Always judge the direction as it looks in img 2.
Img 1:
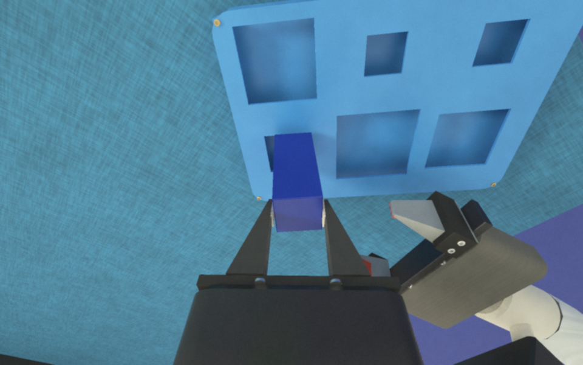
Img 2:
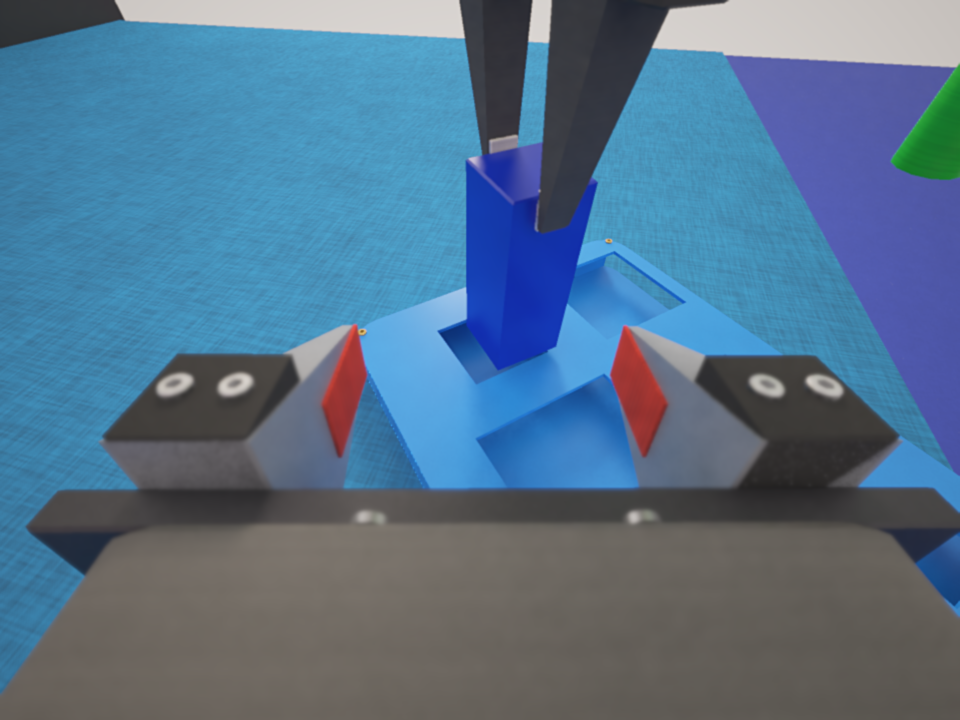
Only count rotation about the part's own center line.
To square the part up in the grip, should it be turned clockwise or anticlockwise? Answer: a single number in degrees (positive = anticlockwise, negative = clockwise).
-2.4

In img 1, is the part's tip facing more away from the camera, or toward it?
away
